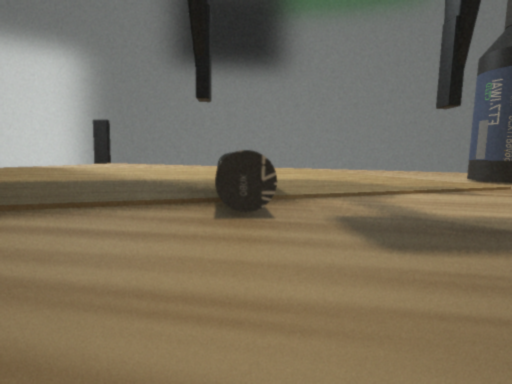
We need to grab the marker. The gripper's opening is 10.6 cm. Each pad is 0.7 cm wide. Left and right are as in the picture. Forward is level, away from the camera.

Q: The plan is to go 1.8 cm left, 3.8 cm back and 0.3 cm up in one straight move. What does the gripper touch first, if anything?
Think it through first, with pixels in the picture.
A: Path of the gripper's tip: [328, 104] to [299, 74]
Height above the table: 3.9 cm to 4.2 cm
Nothing is in the way.
Answer: Nothing
